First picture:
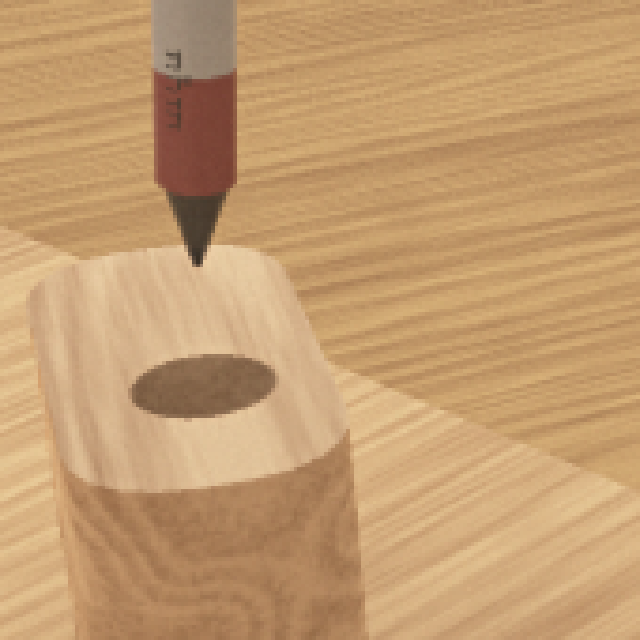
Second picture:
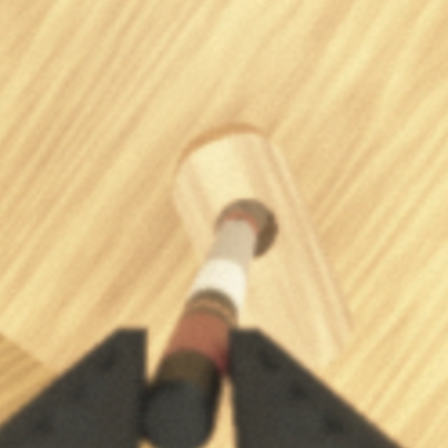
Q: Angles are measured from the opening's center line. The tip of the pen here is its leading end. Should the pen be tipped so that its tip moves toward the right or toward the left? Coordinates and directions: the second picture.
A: Its tip should move toward the left.
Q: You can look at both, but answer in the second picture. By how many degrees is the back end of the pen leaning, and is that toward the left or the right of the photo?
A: 5°, toward the left.
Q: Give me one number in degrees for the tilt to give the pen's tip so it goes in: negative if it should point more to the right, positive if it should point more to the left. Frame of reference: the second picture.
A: +5°
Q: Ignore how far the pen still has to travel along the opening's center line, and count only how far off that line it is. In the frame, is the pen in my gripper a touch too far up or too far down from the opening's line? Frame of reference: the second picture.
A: up
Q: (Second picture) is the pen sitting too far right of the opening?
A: no
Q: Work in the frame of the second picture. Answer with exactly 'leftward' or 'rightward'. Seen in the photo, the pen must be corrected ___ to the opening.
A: rightward
